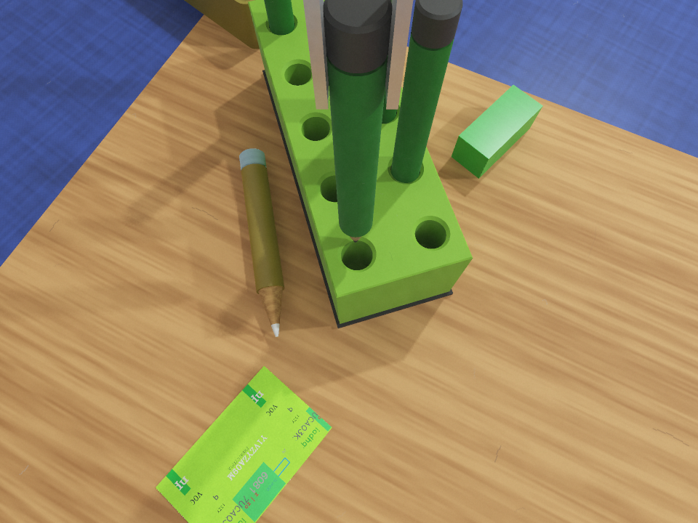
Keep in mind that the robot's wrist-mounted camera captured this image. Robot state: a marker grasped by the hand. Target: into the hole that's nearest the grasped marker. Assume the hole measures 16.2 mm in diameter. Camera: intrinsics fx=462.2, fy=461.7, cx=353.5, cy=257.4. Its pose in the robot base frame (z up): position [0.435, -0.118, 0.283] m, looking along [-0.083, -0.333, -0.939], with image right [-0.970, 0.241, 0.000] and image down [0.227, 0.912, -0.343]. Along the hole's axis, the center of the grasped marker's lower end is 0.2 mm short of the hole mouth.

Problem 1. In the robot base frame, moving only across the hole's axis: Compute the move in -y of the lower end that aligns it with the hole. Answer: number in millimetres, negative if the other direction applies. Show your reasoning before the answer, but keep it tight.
Move right ≈ 0.7 mm, along [-0.97, 0.25, 0.00]
Move away from the camera ≈ -7.0 mm, along [-0.25, -0.97, 0.00]
y: 0.7 × 0.25 + -7.0 × -0.97 = 7.0 mm
Answer: -7.0
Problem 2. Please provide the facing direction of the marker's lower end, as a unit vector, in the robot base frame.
[0.00, 0.00, -1.00]
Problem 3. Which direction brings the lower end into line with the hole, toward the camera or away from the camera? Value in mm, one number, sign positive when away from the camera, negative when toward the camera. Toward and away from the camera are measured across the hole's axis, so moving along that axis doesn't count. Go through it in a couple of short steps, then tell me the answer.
Lower end at (355, 241), hole at (356, 254)
Gap along the axis ≈ 0.2 mm
Pushed straight in, it lands at (355, 241)
Its miss has a component of 12.9 px away from the camera
Scale that way ≈ 1.84 px/mm
Offset = 12.9 / 1.84 = 7.0 mm
Answer: -7.0
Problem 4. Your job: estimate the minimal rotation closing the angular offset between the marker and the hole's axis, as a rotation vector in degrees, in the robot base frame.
[0, 0, 0]
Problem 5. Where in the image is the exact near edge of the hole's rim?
(356, 269)
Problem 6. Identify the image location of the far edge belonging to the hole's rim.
(357, 239)
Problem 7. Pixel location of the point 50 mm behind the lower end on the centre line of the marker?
(356, 194)
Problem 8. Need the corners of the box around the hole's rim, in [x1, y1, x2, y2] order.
[340, 239, 372, 269]
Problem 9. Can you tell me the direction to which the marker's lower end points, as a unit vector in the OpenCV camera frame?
[0.00, 0.34, 0.94]
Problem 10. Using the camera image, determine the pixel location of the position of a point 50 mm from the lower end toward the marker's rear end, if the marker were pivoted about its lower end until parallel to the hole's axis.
(356, 194)
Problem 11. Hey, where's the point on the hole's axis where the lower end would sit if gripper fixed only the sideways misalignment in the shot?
(356, 253)
